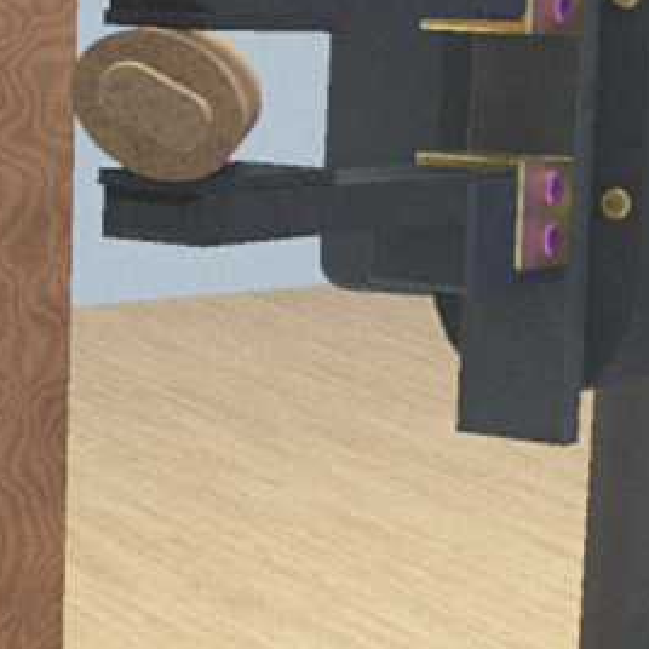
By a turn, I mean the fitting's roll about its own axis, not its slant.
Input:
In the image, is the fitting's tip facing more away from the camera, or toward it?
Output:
toward
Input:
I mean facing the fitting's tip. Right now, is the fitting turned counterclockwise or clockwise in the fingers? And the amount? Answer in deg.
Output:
28° clockwise
